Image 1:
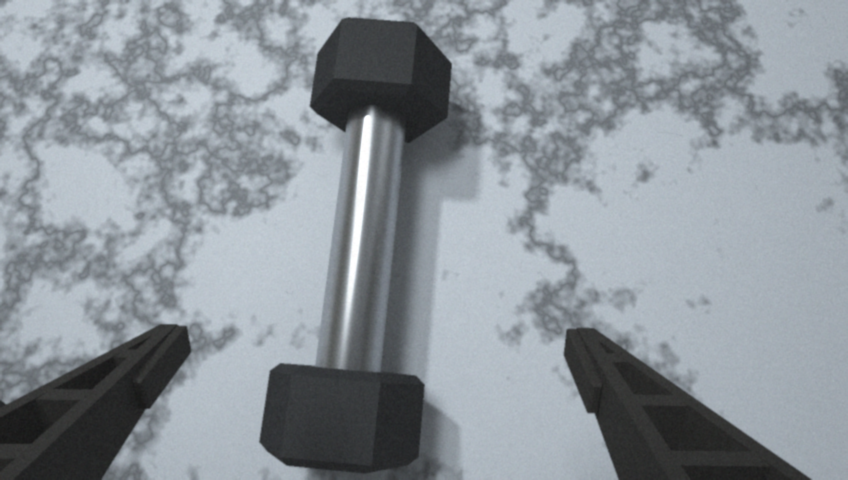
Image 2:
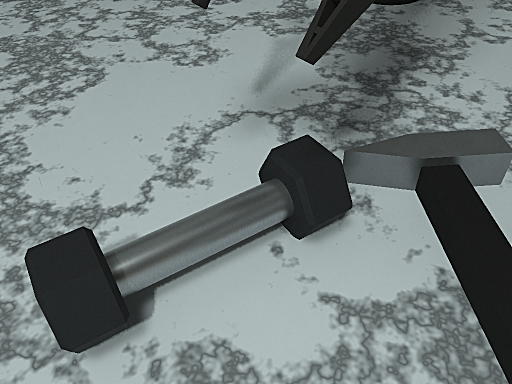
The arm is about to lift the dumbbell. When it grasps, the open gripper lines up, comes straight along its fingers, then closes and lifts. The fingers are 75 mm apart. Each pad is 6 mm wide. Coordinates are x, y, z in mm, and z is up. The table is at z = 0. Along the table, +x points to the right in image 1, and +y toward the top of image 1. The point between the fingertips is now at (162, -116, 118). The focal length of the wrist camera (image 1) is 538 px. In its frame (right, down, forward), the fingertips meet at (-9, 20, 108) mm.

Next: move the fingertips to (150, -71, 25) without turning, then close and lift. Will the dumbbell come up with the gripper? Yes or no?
Yes

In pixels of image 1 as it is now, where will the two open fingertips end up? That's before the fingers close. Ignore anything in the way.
(273, 234) and (466, 236)

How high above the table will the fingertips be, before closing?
25 mm

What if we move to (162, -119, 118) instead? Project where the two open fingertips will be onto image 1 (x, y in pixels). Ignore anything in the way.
(187, 356) and (566, 360)

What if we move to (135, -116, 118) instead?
(56, 337) and (429, 341)

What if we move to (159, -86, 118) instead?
(193, 198) and (545, 201)

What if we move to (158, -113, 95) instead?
(215, 332) and (522, 334)
